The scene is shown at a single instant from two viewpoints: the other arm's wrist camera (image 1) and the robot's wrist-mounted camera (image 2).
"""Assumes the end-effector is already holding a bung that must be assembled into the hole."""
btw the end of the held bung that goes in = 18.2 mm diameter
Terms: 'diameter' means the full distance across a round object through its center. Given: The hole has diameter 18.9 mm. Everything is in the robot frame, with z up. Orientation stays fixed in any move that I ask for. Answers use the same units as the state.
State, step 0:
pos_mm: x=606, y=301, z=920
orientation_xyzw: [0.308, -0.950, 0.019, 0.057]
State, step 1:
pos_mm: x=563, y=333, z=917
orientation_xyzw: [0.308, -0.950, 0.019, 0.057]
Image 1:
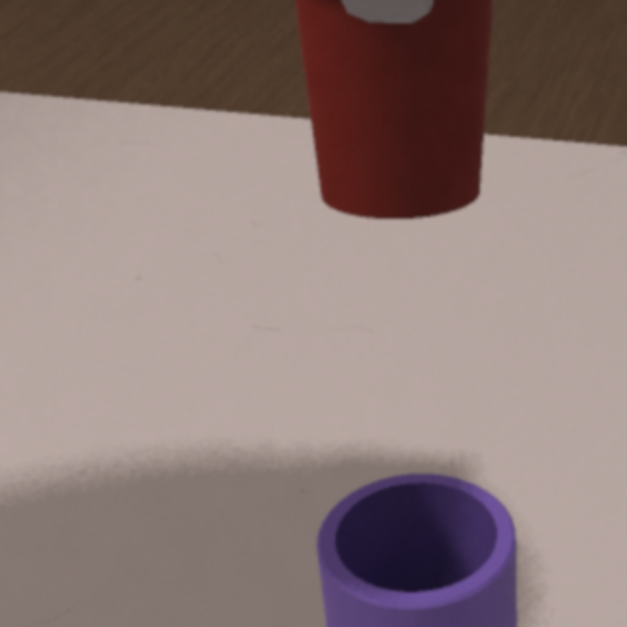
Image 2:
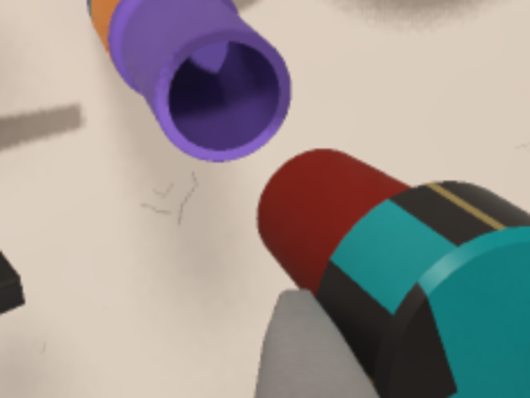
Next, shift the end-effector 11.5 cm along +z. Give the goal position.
x=563, y=333, z=1032

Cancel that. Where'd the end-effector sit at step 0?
x=606, y=301, z=920
